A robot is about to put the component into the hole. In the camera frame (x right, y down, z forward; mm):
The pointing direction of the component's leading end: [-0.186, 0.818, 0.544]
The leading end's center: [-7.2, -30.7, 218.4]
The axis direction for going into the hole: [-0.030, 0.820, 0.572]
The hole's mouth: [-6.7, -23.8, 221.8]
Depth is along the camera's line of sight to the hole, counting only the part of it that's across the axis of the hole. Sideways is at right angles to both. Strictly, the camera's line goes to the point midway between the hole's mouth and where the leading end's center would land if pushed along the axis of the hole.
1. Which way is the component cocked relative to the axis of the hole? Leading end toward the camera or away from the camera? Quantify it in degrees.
toward, 1 degree
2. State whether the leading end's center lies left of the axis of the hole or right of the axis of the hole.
left
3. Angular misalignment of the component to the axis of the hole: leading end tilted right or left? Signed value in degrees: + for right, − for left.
-9
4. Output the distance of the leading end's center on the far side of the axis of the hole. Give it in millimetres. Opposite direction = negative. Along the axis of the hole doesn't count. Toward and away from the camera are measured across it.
1.1
